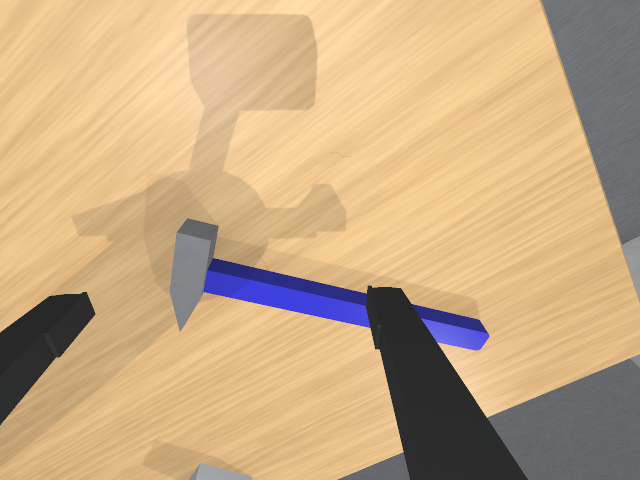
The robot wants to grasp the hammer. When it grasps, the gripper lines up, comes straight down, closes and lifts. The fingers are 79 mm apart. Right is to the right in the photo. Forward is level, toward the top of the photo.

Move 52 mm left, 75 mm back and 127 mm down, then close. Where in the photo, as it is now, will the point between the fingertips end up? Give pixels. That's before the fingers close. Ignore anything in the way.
(206, 272)

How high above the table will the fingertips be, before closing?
14 mm

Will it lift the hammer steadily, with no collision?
Yes.

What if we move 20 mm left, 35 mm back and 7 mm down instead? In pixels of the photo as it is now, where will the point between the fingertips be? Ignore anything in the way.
(189, 366)

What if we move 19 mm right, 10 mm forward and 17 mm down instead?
(298, 241)
